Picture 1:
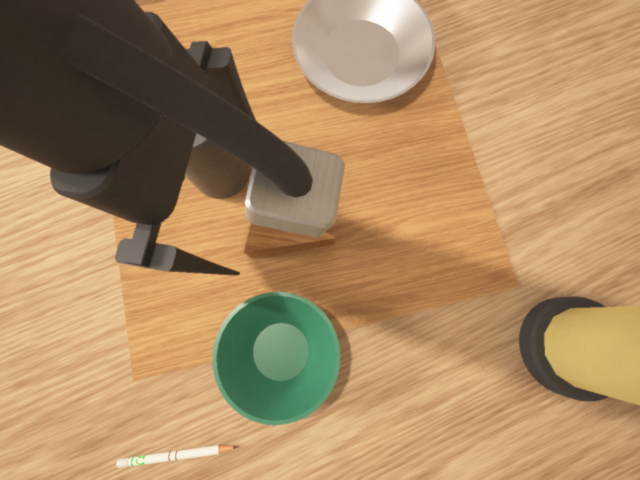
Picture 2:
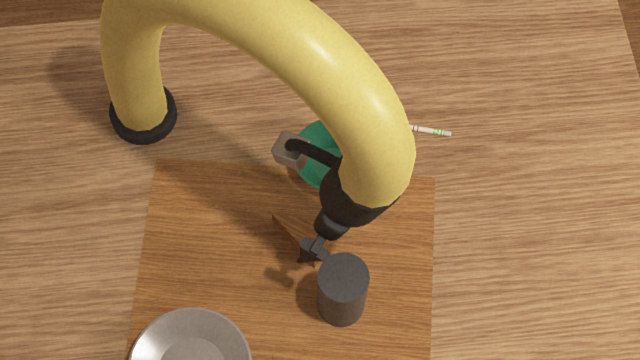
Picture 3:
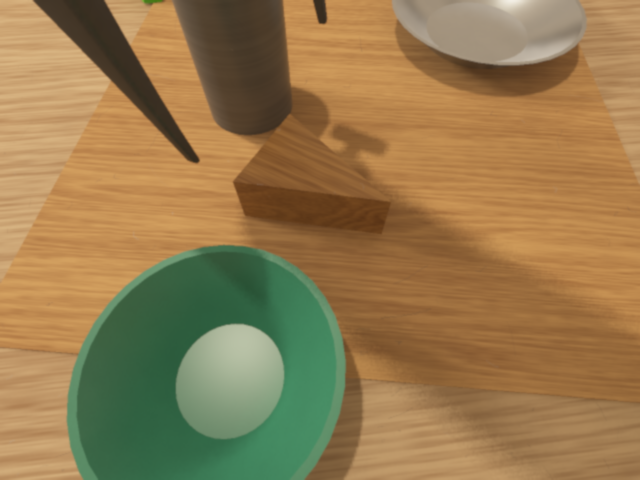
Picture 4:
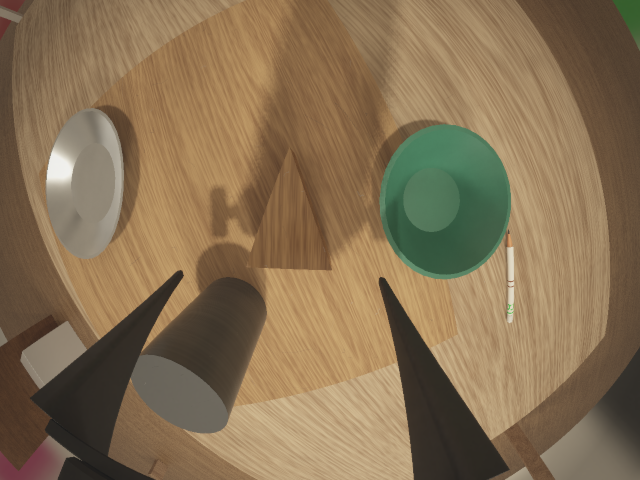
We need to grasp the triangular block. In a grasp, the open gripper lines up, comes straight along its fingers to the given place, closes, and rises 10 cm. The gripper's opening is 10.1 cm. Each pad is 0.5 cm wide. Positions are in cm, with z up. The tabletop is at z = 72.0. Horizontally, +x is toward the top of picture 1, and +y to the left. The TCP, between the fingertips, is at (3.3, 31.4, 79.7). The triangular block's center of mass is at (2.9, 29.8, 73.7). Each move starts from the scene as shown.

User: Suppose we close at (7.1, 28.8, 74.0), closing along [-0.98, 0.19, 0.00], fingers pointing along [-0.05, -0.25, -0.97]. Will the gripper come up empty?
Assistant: Yes

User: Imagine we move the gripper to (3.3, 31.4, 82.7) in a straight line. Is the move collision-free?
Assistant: Yes.

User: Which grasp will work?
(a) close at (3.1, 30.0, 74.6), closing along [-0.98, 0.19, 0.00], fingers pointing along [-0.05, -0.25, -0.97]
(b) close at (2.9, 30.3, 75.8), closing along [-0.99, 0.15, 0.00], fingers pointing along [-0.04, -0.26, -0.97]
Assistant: (a)

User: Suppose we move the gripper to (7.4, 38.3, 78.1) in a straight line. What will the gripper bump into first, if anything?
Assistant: The cylinder

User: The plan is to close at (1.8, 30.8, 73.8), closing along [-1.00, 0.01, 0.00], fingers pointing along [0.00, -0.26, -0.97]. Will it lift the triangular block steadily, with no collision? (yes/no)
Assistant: no

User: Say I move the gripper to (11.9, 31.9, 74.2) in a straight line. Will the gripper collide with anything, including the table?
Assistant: Yes

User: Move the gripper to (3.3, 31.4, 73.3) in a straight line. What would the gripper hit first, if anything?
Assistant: The cylinder
